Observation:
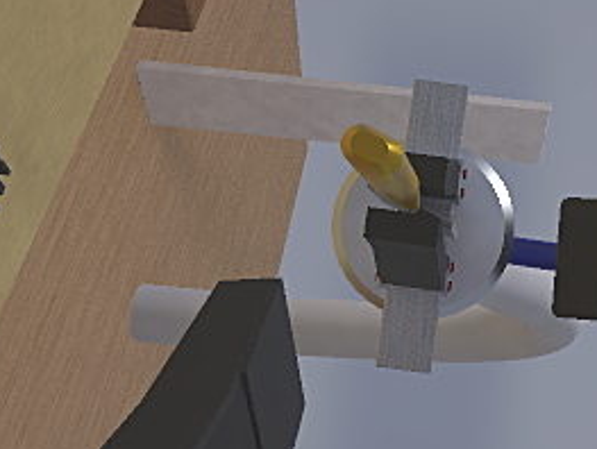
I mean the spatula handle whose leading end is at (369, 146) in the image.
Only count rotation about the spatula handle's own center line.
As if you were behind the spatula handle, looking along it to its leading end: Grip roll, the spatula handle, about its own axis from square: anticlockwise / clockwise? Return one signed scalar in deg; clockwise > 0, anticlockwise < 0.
-19.6
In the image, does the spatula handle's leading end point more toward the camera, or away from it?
toward
